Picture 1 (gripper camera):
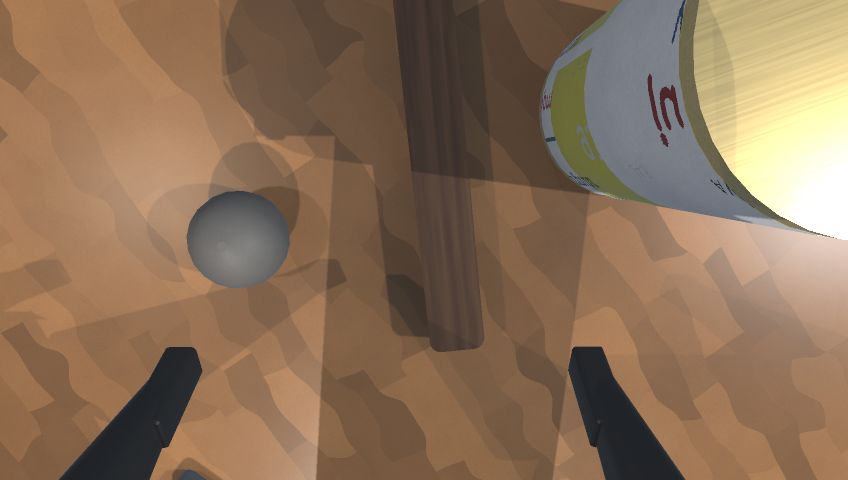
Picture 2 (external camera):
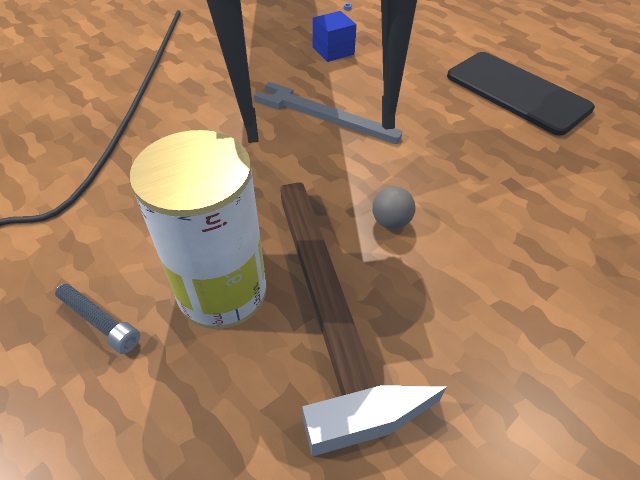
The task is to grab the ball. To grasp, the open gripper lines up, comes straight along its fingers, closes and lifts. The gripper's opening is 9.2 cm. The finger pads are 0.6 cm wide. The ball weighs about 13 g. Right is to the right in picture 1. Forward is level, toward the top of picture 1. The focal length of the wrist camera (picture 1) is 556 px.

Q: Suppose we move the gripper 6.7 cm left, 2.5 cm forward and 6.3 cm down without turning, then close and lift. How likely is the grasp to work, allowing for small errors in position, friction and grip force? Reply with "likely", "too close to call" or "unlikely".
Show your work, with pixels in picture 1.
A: Open fingertips: [78, 230] and [337, 230]
Their height above the table: 1.9 cm
Way in: clear.
The fingers overlap it by 1.7 cm from their tips.
Width at the pads: 3.3 cm
Once gripped, the pads press on it about 10° from head-on.
Weight: about 13 g
Center of mass: [239, 239]
The pads can hold that.
Answer: likely

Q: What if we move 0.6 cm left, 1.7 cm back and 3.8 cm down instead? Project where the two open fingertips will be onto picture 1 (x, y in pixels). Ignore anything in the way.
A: [232, 370] and [519, 369]

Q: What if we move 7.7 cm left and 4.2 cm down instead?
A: [12, 314] and [296, 313]

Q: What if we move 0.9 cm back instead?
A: [202, 395] and [568, 394]

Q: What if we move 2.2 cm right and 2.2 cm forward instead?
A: [284, 273] and [661, 272]

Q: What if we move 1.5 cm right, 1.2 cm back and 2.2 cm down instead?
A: [282, 372] and [599, 371]

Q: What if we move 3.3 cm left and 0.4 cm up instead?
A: [58, 364] and [438, 363]

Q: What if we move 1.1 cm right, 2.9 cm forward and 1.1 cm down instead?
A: [253, 236] and [605, 235]
